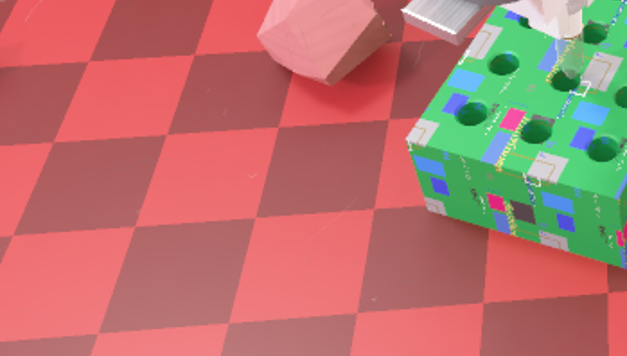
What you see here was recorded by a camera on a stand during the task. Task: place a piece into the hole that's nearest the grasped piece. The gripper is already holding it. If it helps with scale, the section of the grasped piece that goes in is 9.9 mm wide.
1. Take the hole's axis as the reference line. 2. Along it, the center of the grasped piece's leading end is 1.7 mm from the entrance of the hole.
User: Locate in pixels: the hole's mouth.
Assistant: [566, 78]

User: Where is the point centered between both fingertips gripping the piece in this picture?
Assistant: [564, 14]

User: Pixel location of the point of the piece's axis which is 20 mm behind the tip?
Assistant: [569, 41]

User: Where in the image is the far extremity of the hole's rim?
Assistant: [564, 67]

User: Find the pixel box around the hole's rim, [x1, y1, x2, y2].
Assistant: [551, 67, 581, 90]

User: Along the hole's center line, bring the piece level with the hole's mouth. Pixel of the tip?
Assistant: [571, 79]

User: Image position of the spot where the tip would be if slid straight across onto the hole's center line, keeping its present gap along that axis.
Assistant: [565, 75]

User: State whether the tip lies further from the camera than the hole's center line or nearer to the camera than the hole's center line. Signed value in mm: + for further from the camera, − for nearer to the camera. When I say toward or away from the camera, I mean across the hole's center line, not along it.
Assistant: -1

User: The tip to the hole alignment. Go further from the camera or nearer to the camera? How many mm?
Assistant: Further, 1 mm

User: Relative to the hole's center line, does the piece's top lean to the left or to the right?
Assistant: Right

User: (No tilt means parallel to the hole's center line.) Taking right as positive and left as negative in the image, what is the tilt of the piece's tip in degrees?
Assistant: -3°
